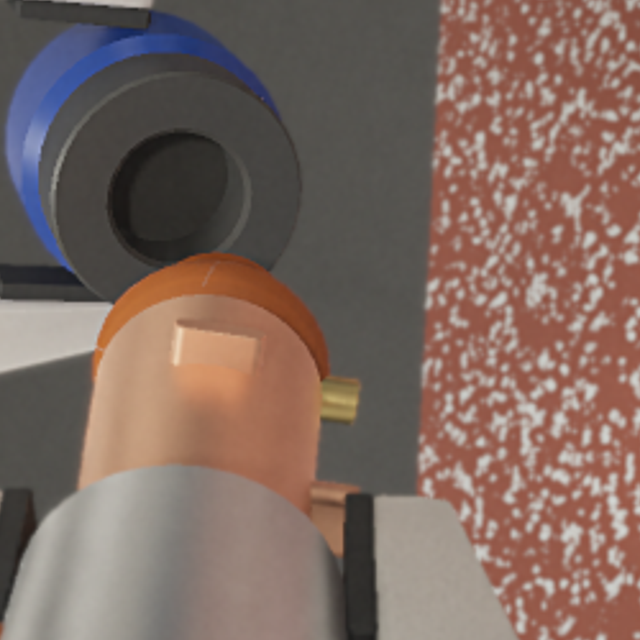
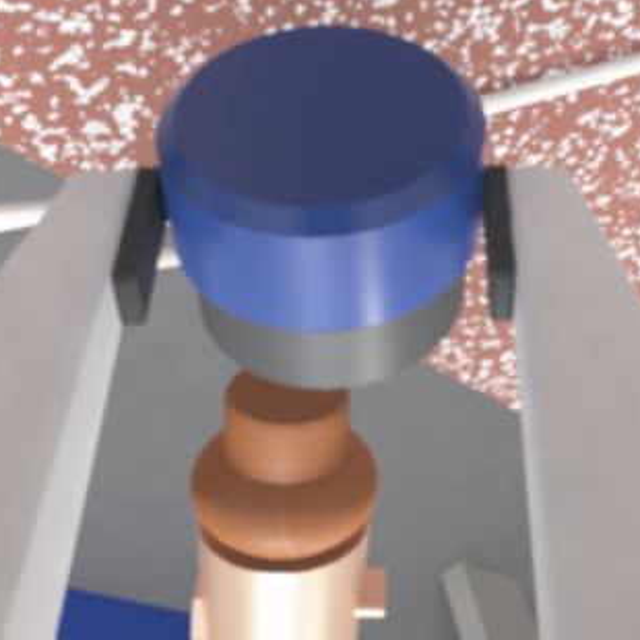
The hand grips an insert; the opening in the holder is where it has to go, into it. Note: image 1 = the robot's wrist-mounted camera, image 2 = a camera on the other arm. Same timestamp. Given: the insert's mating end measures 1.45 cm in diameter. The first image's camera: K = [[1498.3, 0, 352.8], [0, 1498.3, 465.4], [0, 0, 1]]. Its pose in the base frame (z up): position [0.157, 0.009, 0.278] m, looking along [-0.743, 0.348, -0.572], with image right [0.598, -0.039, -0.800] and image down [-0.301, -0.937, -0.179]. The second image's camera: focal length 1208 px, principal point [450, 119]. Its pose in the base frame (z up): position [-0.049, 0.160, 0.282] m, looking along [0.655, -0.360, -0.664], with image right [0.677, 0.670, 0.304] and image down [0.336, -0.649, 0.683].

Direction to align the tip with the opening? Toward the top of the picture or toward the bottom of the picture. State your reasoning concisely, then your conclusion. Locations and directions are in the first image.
Tip at [219, 316], opening at [180, 200]
Gap along the axis ≈ 17.7 mm
Pushed straight in, it lands at [177, 253]
Its miss has a component of 52.1 px toward the bottom of the picture
Scale that way ≈ 8.58 px/mm
Offset = 52.1 / 8.58 = 6.1 mm
Answer: Up

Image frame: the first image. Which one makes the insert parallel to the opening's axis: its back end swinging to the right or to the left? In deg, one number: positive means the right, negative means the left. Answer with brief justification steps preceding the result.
Tip at [219, 316]
50 mm back along its center line: [182, 608]
If it were straight, that would be at [395, 580]
The difference has a component of 207.7 px to the left
At about 13.22 px/mm, that's 207.7 / 13.22 = 15.7 mm
Its back end leans asin(15.7 / 50) = 18° that way, so its tip points to the right
Answer: +18

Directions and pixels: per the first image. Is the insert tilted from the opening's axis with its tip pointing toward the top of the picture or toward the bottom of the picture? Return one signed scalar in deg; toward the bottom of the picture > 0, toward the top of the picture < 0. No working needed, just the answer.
-1
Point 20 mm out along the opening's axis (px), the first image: [229, 267]
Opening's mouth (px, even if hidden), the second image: [333, 285]
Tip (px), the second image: [287, 389]
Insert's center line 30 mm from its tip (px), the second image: [282, 596]
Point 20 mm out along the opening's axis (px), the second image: [341, 404]
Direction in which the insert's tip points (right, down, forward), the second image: [0.07, -0.93, -0.35]
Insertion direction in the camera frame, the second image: [0.01, -0.78, -0.63]
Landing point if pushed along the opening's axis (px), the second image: [276, 282]
